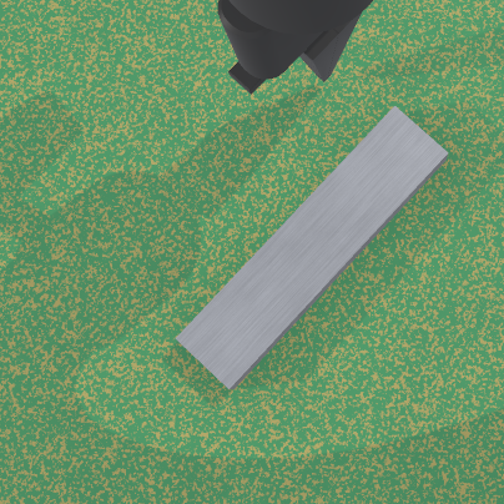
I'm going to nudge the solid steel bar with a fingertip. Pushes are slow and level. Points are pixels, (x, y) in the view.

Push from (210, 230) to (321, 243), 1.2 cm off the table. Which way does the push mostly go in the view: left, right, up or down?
right

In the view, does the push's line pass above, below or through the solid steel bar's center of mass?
Through it

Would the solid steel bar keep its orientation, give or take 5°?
Yes
